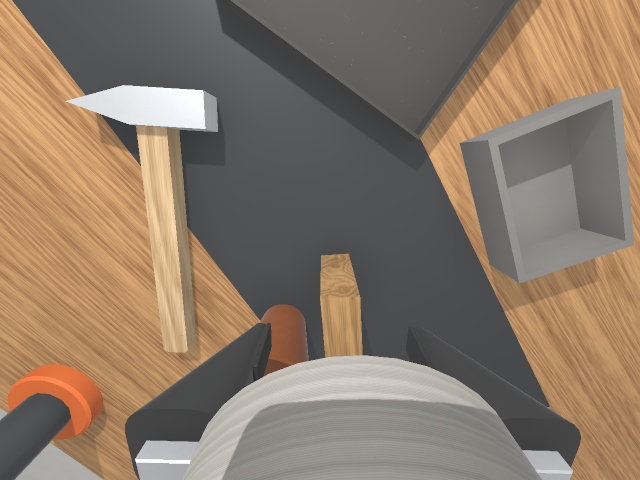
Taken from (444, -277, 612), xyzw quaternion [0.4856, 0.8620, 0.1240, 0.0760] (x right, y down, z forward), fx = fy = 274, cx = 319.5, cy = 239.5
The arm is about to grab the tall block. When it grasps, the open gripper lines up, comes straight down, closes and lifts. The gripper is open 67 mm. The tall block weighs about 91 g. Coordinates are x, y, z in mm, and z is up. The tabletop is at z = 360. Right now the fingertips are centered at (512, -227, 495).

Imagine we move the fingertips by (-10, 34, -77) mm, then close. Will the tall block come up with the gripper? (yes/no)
no

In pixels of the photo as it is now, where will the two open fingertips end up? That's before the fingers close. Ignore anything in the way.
(334, 283) and (421, 285)

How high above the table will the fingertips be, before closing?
59 mm

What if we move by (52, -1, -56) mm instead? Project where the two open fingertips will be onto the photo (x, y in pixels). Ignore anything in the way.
(251, 338) and (341, 340)

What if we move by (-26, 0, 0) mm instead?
(297, 294) and (439, 298)

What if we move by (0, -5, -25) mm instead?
(271, 303) and (387, 306)

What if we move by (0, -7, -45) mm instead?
(274, 286) and (377, 289)

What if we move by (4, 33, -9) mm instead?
(323, 355) and (446, 358)

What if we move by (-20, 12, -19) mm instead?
(314, 296) and (435, 299)

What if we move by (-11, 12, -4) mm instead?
(303, 324) and (435, 327)

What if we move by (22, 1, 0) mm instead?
(252, 366) and (382, 370)
